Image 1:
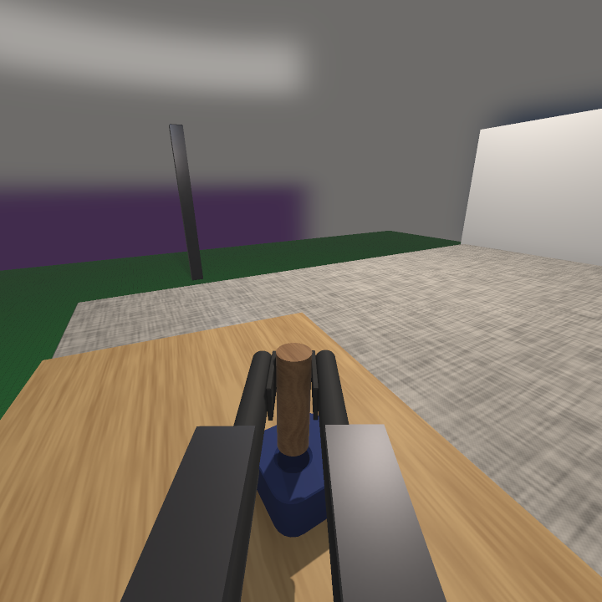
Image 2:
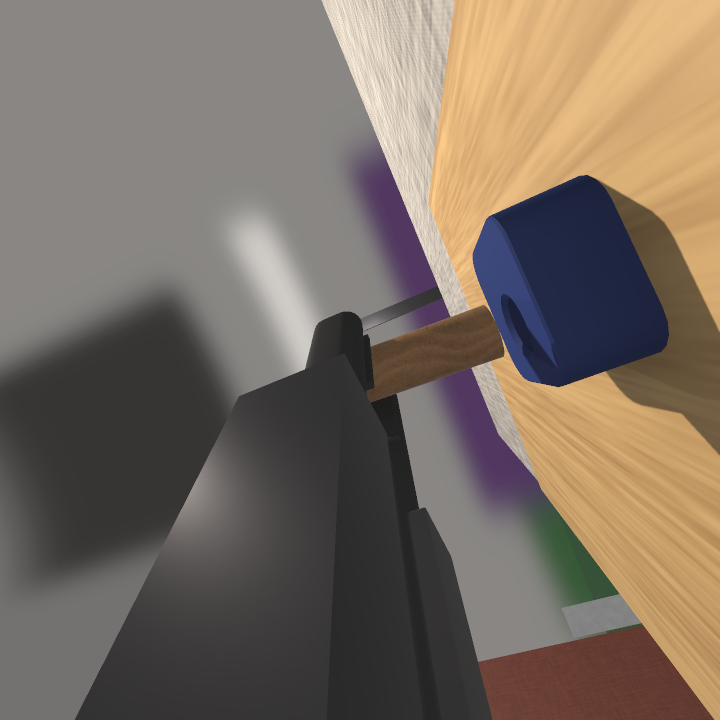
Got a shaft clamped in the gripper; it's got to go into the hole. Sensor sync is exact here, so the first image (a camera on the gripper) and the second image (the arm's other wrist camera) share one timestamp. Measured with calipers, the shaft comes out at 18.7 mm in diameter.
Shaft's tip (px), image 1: [292, 442]
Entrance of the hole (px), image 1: [293, 455]
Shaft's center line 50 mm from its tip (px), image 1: [293, 370]
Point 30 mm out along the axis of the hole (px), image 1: [291, 414]
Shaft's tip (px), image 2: [492, 331]
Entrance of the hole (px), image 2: [516, 326]
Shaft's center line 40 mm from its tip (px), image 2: [381, 370]
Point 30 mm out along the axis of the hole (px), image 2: [428, 360]
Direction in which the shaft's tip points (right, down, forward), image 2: [0.93, -0.34, -0.16]
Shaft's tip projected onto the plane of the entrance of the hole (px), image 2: [512, 323]
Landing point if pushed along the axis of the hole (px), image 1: [293, 451]
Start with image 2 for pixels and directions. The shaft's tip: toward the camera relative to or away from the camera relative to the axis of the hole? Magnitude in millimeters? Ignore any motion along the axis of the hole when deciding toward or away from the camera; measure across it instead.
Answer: Away, 2.5 mm
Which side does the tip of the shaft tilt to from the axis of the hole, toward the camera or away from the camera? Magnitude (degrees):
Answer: Away, 1 deg
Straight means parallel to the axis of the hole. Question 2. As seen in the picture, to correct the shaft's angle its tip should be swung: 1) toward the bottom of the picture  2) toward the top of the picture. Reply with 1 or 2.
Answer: 2
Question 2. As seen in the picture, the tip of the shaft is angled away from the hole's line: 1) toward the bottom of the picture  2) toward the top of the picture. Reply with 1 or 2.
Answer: 1
